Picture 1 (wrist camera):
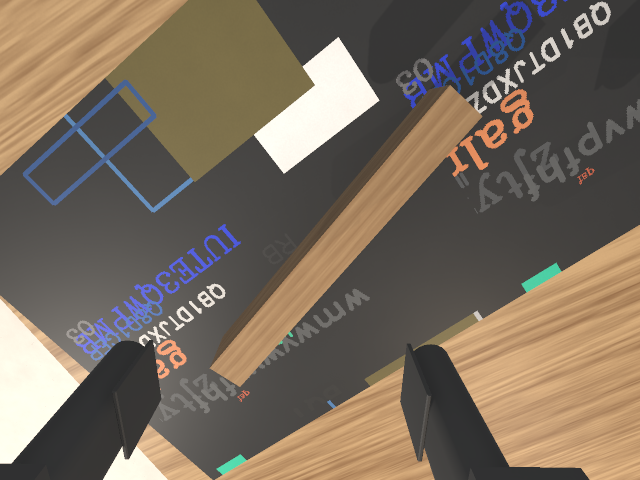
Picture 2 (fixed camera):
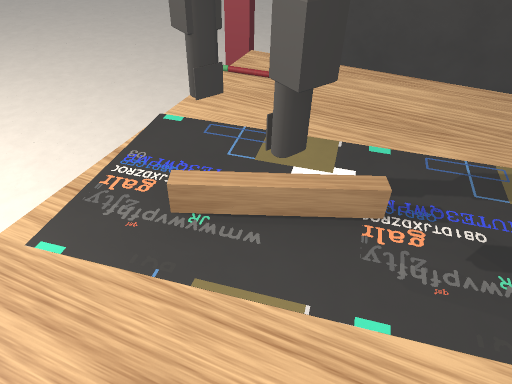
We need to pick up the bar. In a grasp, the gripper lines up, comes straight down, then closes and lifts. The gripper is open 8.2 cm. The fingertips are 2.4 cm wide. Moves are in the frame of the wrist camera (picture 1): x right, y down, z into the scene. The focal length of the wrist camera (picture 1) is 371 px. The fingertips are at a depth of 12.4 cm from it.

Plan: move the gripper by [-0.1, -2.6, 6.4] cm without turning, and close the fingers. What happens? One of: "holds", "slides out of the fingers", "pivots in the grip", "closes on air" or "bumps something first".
holds

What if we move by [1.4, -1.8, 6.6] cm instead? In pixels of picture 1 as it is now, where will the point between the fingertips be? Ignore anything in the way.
[322, 291]

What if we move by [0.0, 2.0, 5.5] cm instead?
[293, 372]

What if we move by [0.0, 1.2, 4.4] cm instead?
[291, 362]

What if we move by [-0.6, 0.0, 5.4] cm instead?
[280, 331]
